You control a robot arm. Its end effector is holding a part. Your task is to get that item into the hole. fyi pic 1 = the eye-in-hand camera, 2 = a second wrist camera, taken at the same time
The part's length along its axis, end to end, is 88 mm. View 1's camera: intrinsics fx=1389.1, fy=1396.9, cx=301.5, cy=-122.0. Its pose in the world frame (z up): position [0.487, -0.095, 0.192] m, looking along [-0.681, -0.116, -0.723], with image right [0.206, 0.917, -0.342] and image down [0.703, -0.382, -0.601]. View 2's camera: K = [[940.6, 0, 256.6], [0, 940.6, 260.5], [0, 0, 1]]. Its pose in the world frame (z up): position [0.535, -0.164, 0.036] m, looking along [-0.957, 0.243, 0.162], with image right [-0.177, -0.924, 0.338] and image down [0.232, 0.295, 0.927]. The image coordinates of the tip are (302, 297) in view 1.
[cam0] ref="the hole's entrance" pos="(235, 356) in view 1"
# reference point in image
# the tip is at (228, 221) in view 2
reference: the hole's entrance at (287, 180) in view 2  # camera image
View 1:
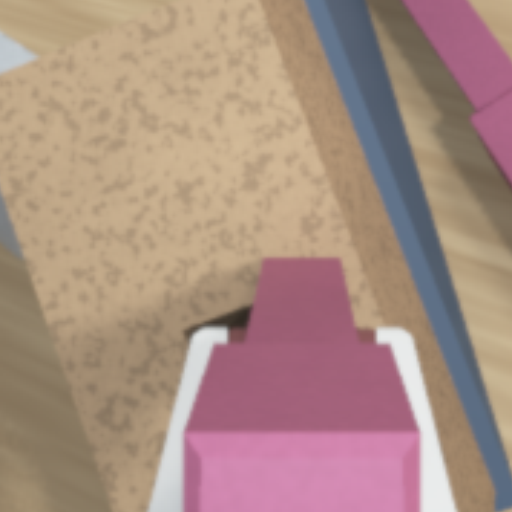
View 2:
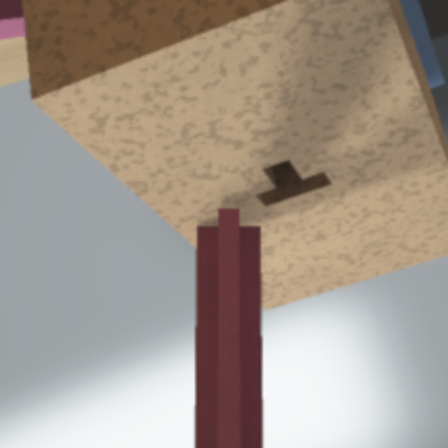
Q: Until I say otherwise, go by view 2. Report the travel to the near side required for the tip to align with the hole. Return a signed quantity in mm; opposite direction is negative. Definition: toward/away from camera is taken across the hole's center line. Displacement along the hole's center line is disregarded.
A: 6.0
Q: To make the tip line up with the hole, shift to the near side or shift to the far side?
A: Near side
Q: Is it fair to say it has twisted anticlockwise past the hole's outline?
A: No
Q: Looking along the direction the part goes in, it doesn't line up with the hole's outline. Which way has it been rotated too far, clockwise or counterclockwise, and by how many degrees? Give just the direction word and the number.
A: clockwise 21
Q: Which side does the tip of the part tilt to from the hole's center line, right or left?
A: Right
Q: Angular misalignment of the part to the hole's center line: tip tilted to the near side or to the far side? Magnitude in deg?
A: Near side, 2°
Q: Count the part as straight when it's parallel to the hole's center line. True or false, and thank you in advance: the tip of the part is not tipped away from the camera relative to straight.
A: True
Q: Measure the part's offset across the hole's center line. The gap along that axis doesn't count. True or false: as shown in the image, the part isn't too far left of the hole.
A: False
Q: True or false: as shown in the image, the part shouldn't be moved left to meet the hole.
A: True
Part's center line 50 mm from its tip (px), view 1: (302, 396)
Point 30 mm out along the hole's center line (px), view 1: (168, 437)
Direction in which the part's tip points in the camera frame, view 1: [0.00, 0.15, 0.99]
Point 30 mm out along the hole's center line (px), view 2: (335, 401)
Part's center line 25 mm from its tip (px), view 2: (228, 404)
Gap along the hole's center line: 1.1 mm
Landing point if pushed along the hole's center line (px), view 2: (227, 214)
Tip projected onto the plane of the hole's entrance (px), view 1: (303, 295)
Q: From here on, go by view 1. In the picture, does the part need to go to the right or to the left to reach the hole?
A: It needs to go to the left.
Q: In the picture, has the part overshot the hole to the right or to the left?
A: It has overshot to the right.
